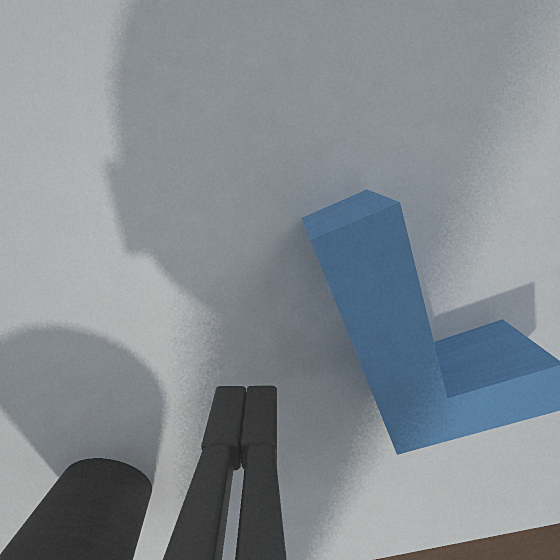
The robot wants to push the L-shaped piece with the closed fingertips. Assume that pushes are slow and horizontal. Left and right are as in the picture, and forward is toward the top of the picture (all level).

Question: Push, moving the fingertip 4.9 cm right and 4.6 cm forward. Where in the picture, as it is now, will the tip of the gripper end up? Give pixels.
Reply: (413, 277)

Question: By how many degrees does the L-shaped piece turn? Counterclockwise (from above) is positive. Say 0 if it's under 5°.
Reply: -38

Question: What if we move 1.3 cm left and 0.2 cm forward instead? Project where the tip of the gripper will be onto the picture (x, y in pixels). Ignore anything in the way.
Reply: (209, 394)

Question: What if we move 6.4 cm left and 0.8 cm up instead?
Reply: (43, 421)

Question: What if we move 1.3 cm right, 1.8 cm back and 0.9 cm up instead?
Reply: (283, 455)

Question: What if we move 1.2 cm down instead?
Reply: (250, 372)
